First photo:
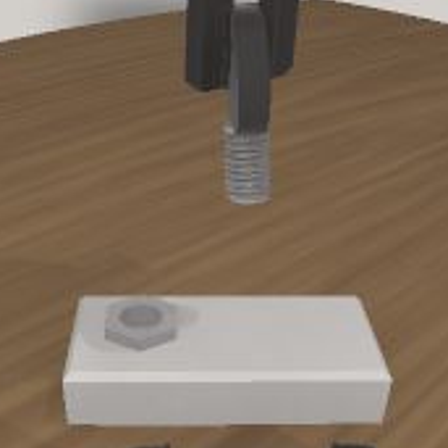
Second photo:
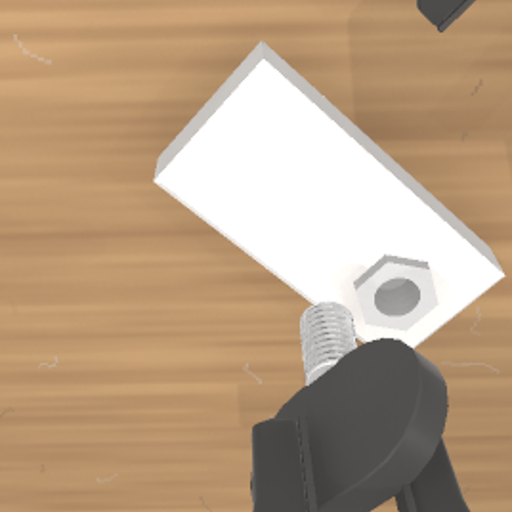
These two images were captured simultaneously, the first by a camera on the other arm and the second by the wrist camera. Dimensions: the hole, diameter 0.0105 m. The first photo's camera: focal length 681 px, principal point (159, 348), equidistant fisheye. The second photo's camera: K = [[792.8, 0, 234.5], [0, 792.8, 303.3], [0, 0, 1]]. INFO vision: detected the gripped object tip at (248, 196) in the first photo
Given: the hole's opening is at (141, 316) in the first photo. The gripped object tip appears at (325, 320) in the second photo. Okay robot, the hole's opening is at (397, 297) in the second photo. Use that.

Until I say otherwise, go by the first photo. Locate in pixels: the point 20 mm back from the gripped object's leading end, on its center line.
(245, 108)

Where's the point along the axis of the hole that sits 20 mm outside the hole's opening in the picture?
(138, 242)

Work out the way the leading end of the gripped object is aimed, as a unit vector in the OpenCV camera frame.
[0.07, 0.84, 0.53]

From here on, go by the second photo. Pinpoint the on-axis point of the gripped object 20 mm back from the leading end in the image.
(336, 398)

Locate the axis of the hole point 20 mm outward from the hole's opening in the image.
(413, 350)

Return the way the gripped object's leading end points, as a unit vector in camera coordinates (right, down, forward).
[0.00, -0.63, 0.78]

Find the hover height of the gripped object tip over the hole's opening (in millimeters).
30.0

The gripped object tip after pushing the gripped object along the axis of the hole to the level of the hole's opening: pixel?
(312, 241)

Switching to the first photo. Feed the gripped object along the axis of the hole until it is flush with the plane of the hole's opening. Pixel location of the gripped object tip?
(241, 310)

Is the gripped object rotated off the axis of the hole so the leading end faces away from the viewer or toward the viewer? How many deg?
4 degrees toward

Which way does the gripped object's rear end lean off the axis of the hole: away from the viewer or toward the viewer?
away

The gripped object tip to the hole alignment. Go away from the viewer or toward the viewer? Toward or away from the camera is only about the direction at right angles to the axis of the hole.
toward

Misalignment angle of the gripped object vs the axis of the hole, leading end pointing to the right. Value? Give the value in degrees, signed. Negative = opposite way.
+3

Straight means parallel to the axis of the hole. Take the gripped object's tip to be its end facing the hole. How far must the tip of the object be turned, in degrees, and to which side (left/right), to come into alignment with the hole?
3 degrees, left

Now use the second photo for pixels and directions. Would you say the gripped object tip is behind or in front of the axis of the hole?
in front

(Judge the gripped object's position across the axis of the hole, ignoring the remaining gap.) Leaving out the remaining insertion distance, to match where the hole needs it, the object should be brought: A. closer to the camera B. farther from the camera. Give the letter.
B
